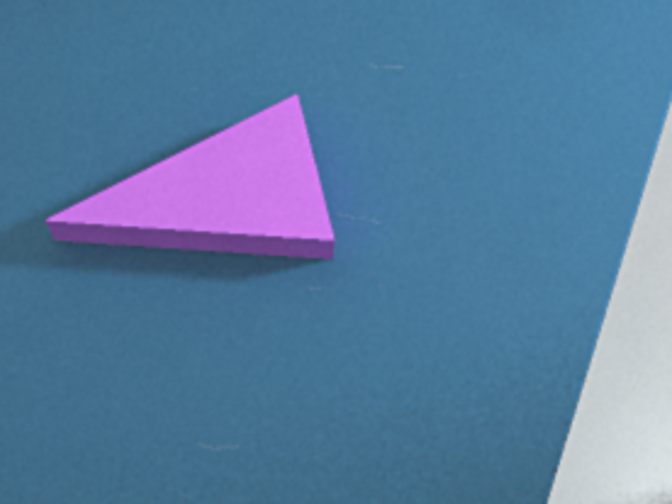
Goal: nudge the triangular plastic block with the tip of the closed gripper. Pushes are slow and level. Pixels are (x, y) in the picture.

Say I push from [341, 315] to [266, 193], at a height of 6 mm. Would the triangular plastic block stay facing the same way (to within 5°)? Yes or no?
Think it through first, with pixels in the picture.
In the picture, it goes mostly up.
The center of mass is at [228, 193]. Projected to the push's height, it's at [228, 198].
The push's line passes right of the center of mass.
Pushing up, right of the center of mass, turns it counterclockwise.
Answer: No
